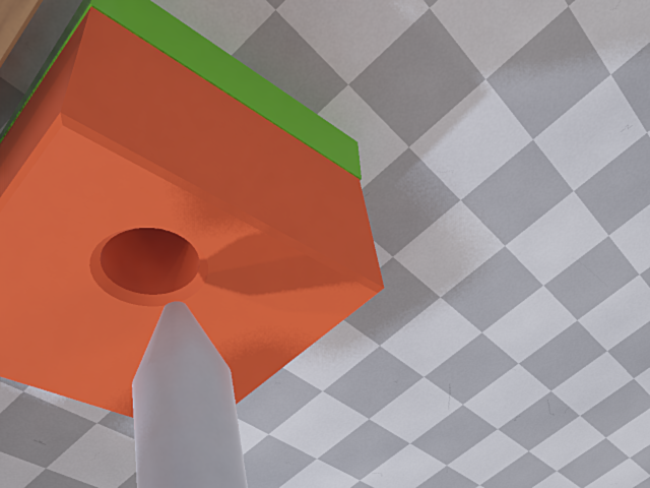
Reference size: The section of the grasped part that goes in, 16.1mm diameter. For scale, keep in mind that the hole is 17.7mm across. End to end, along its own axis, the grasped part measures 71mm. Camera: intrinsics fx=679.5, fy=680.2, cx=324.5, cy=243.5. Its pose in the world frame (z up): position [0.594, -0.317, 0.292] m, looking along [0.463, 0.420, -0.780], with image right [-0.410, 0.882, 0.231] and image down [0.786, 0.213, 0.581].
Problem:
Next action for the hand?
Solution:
Swing the grasped part's rear end 7.4 deg to the left and 6.0 deg nearer to the camera, pivoting on its tip. Move the grasped part 5.0 mm to the left and 2.5 mm nearer to the camera. Then guide it straight in.
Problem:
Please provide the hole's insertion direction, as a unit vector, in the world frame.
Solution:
[-0.18, 0.05, -0.98]
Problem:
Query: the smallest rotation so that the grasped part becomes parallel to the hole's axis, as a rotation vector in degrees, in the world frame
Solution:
[9, -4, -2]
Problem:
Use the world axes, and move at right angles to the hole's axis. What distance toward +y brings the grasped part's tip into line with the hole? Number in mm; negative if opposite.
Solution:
-5.4
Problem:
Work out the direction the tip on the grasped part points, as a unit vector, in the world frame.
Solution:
[-0.25, -0.10, -0.96]
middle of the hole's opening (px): (150, 269)
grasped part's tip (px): (175, 307)
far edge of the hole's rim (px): (148, 300)
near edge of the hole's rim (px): (152, 234)
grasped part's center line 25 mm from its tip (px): (188, 440)
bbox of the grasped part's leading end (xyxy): [163, 301, 186, 314]
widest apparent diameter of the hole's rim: 100 px
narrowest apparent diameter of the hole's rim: 66 px
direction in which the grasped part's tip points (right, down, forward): [-0.21, -0.78, 0.59]
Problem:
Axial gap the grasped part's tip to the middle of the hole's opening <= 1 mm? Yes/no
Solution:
no
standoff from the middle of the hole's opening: 6.7 mm
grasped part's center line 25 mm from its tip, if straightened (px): (168, 433)
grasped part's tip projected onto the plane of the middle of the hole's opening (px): (177, 279)
